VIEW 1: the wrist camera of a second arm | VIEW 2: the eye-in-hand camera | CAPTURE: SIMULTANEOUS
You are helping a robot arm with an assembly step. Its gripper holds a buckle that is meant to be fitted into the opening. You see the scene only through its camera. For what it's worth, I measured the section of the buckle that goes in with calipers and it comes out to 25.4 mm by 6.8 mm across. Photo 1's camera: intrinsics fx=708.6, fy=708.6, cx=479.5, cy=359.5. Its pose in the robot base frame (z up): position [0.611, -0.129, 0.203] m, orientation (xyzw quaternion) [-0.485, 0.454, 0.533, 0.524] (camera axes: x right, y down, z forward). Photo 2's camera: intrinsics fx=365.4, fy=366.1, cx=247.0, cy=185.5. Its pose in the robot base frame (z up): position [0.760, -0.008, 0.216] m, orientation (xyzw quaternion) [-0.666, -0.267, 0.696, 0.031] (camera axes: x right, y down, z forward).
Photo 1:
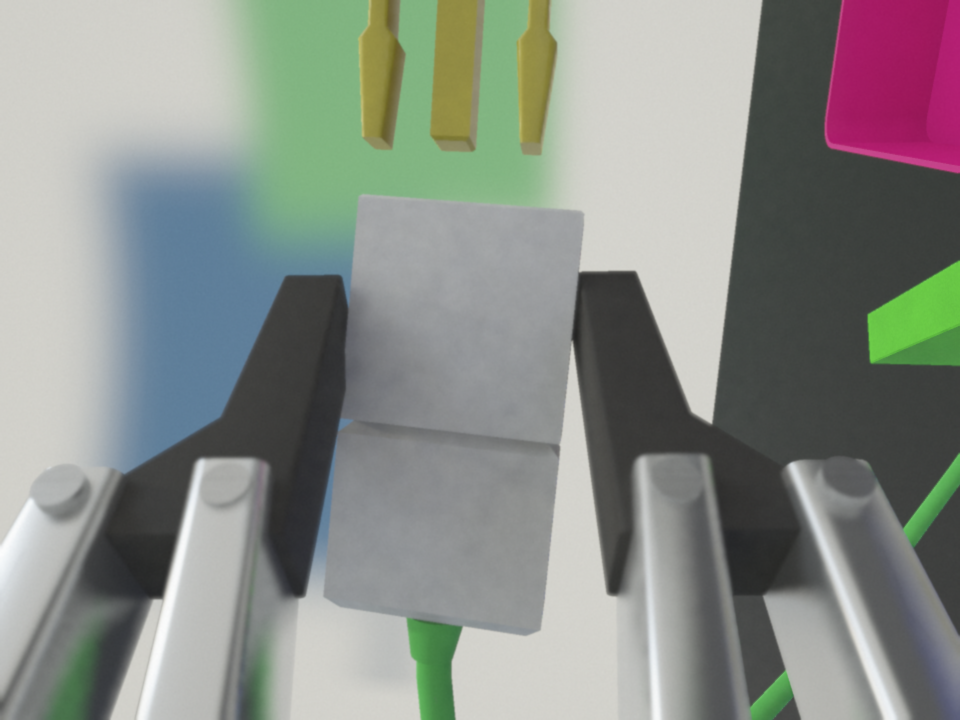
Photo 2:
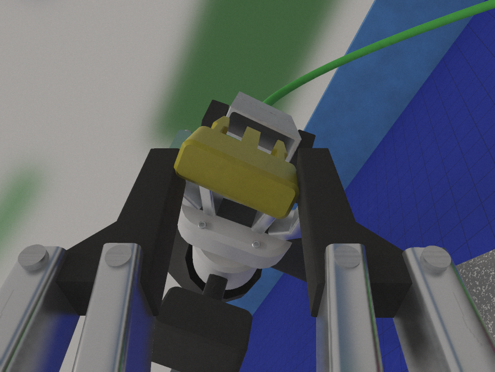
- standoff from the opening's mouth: 7.7 mm
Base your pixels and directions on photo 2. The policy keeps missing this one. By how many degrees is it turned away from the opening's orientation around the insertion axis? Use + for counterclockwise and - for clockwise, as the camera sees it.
2°
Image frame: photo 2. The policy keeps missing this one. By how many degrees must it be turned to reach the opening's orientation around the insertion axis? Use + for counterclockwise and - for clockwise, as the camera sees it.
-2°
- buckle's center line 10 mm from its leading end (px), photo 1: (458, 68)
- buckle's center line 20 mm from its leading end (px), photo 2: (245, 152)
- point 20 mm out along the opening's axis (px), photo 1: (490, 55)
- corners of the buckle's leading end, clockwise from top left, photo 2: (223, 115), (284, 142), (276, 159), (216, 133)
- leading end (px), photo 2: (250, 137)
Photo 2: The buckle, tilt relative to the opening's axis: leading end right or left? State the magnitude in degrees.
2 degrees right
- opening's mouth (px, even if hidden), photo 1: (475, 208)
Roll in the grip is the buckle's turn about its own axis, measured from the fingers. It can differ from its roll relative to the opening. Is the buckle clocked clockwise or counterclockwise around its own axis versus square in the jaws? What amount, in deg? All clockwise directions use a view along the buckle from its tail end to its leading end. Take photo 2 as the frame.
24 degrees clockwise
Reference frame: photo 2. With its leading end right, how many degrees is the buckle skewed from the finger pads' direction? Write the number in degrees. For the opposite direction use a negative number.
3
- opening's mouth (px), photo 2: (260, 135)
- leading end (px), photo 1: (453, 146)
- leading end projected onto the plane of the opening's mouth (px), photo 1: (447, 205)
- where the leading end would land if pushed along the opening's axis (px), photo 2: (250, 133)
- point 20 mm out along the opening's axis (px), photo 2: (260, 148)
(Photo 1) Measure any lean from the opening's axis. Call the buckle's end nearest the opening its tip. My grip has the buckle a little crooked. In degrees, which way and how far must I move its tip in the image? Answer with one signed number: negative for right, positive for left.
2°
